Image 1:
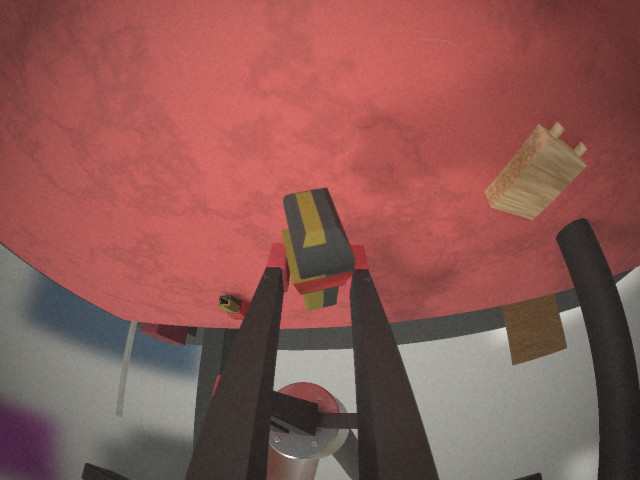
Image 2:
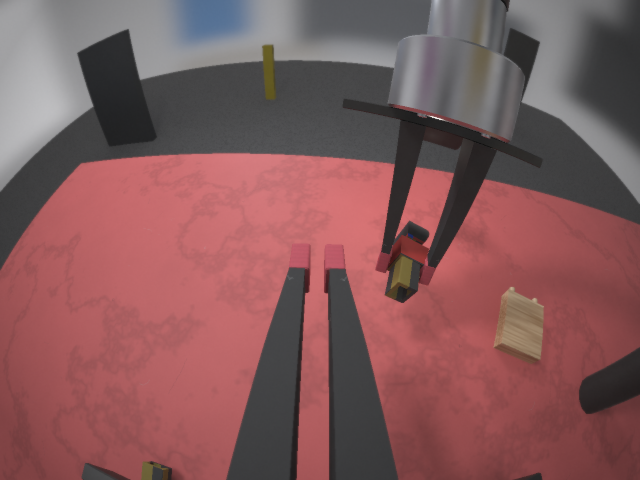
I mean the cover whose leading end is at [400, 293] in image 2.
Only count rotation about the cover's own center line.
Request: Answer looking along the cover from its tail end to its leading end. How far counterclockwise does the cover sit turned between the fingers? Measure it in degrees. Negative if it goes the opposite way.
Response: +15
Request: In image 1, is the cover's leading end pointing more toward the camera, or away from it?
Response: away
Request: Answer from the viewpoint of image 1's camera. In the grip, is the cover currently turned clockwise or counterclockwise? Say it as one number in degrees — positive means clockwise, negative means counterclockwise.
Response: -15
